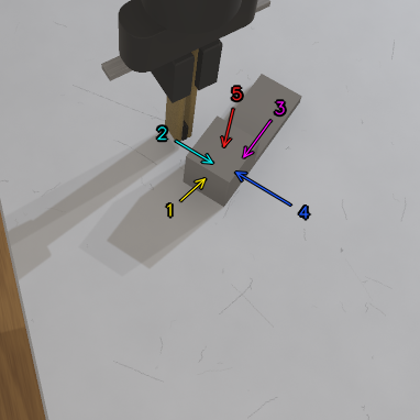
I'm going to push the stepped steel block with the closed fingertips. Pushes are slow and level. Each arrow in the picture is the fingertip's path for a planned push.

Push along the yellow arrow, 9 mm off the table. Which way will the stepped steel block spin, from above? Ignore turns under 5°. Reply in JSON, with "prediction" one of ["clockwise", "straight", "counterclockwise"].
{"prediction": "straight"}
